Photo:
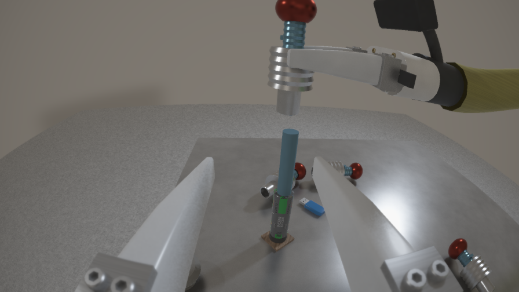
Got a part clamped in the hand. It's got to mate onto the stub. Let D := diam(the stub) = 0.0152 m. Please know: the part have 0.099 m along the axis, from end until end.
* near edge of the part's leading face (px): [287, 115]

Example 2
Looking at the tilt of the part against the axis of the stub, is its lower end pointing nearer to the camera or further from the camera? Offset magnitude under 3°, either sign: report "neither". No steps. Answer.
further

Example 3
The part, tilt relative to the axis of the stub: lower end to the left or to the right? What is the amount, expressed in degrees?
1° left
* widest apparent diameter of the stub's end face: 16 px
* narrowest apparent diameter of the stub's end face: 6 px
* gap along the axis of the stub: 19 mm
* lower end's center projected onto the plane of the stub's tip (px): [285, 132]
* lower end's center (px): [287, 111]

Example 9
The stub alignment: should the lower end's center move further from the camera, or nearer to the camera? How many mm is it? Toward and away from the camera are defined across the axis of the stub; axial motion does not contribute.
Unclear from this view: somewhere between 6 mm nearer and 5 mm further. A closer look or another angle would help.
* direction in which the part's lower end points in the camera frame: [-0.04, 0.87, 0.49]
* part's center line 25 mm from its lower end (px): [290, 83]
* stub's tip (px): [290, 131]
